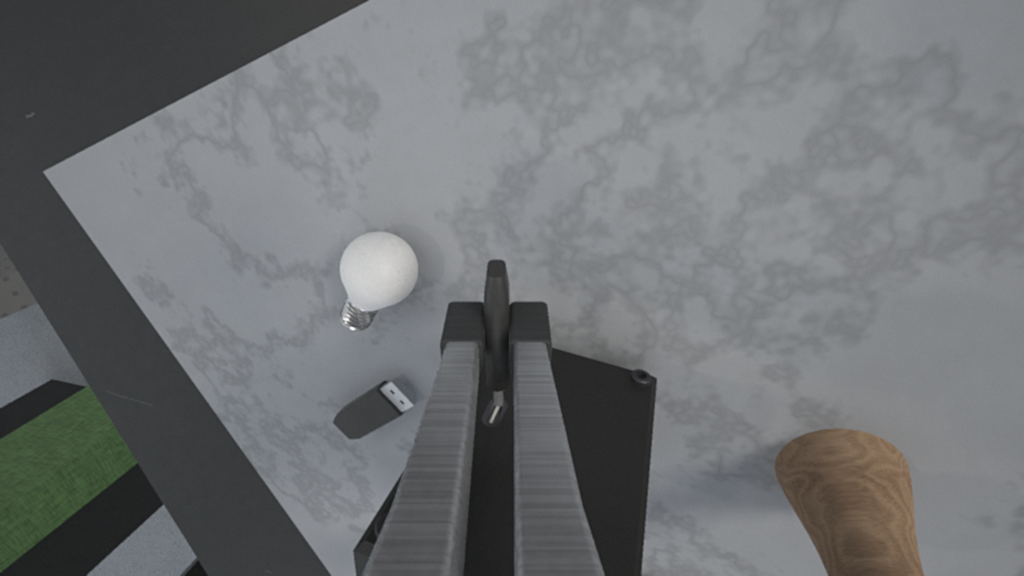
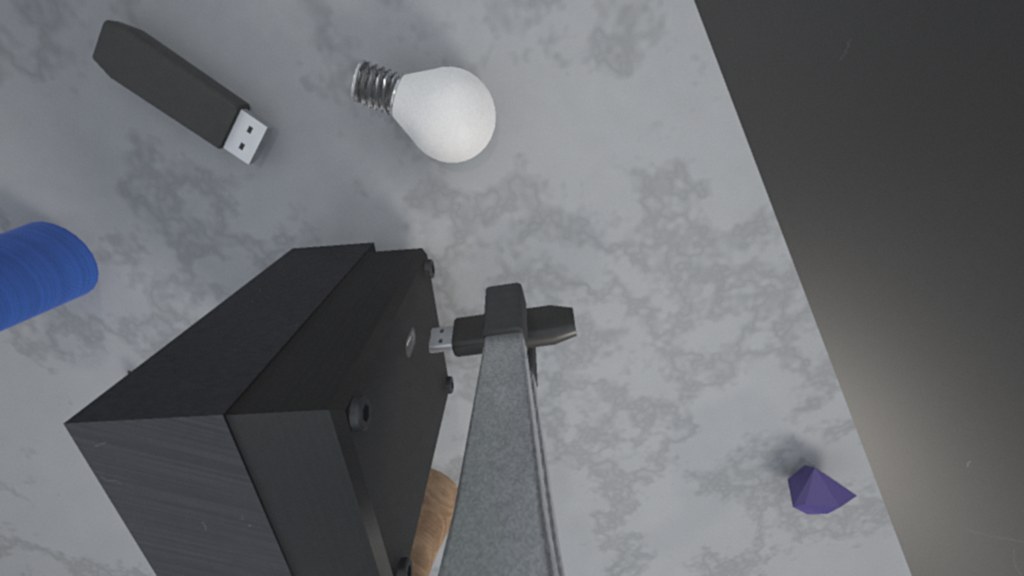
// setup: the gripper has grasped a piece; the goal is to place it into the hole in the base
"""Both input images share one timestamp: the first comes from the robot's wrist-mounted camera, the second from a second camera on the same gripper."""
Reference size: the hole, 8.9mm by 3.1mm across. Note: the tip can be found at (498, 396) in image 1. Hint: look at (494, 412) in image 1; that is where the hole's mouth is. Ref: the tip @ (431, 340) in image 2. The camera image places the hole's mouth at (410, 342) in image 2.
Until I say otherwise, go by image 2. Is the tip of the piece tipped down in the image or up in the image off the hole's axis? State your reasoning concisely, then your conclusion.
Tip at (431, 340)
30 mm back along its center line: (538, 326)
If it were straight, that would be at (539, 333)
The difference has a component of 7.5 px up in the image
At about 3.72 px/mm, that's 7.5 / 3.72 = 2.0 mm
Its rear end leans asin(2.0 / 30) = 4° that way, so its tip points down in the image
=> Down
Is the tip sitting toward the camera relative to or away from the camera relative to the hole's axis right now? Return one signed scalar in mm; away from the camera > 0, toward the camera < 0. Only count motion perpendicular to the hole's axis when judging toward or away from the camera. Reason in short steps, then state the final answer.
Image 2: tip at (431, 340), hole at (410, 342)
Image 1: tip at (498, 396), hole at (494, 412)
Let g be the gap along the axis, d the offset away from image 2's camera, and s the offset downward in image 2
s ≈ -0.1 mm
In image 2 it looks 5.5 mm out along the axis: 0.96 g + 0.27 d = 5.5
In image 1 it looks 0.6 mm across the axis (right is positive): 0.71 d + 0.71 s = 0.6
Solving: g = 5.5 mm, d = 0.9 mm
=> 0.9
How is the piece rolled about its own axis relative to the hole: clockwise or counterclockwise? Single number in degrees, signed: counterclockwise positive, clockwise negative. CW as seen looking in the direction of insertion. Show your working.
Across its tip, its midline runs from (429, 352) to (432, 329)
Matched to the hole, that would run from (427, 348) to (434, 333)
So it's rolled about 18° counterclockwise
=> 18
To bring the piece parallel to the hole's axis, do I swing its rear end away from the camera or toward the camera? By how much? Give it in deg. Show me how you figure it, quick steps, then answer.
If it were straight, the piece would be seen about 77° from end-on
It's seen about 72° from end-on
Its rear end leans 77 - 72 = 5° toward the camera, so its tip points away from the camera
=> 5 degrees away
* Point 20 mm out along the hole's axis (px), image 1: (501, 356)
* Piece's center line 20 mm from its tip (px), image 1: (497, 337)
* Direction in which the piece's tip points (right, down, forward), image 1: [0.00, 0.85, 0.52]
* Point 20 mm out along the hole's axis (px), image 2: (482, 337)
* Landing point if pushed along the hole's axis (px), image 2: (411, 341)
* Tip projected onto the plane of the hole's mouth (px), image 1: (497, 410)
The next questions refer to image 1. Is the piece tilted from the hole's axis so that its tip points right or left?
Right
